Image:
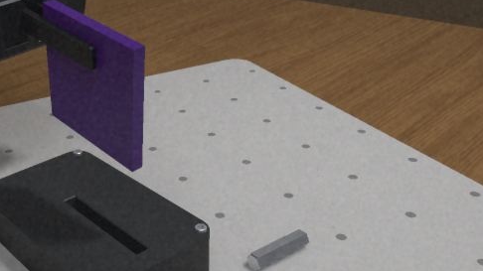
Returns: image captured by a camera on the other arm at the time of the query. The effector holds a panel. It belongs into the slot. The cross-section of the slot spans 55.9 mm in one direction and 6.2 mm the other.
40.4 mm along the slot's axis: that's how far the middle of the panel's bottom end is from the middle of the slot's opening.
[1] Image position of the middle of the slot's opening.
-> (103, 222)
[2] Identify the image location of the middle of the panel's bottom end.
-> (94, 139)
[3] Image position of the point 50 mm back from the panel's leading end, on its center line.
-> (90, 29)
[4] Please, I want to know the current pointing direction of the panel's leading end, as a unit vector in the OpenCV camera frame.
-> [0.01, 0.79, 0.62]
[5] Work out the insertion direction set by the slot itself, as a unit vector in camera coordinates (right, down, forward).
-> [0.07, 0.86, 0.50]
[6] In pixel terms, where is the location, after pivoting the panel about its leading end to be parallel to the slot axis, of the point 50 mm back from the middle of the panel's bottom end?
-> (83, 22)
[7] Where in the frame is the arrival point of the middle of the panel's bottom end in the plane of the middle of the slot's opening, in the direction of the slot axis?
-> (101, 218)
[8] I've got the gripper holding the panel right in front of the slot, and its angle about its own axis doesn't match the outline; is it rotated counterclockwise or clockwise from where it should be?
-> It's rotated 3° counterclockwise from where it should be.
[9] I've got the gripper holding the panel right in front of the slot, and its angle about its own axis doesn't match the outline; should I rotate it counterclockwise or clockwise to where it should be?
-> Rotate it 3° clockwise.
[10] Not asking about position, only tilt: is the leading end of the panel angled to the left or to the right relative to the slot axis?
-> Left
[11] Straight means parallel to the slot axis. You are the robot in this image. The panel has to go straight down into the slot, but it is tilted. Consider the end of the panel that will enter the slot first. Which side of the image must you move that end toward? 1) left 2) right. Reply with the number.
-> 2
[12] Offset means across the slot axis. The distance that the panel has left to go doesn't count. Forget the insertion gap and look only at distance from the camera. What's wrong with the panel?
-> Too far from the camera.
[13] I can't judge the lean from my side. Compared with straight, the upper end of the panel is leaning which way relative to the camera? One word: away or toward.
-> toward
